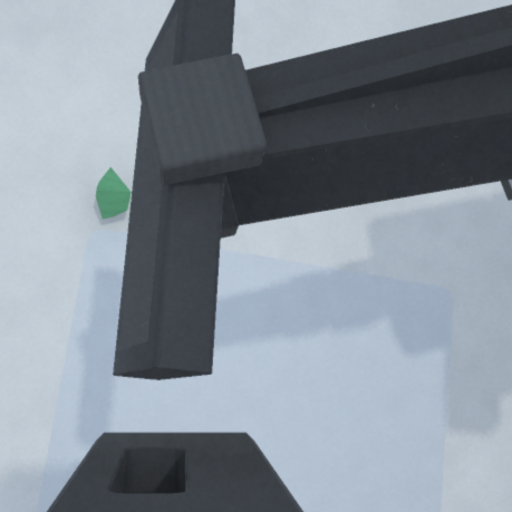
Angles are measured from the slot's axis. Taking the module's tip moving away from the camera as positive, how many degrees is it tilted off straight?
-8°
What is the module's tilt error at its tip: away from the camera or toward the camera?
The tip is off by 8° toward the camera.
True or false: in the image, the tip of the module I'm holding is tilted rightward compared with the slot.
False
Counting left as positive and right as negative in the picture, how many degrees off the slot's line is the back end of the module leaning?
-5°
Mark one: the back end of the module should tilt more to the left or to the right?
left
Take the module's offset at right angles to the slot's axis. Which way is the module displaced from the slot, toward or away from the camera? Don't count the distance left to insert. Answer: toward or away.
away
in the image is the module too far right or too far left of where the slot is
too far right
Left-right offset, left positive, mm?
-1 mm
